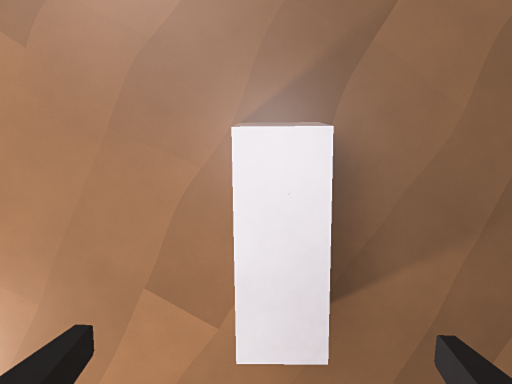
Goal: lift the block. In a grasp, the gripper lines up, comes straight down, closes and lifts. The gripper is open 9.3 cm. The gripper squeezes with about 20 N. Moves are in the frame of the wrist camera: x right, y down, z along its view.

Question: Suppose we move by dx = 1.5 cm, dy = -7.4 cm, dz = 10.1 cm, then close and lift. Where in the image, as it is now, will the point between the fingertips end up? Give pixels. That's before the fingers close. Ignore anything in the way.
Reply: (289, 126)

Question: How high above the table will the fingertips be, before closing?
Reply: 2.4 cm

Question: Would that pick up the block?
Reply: Yes.
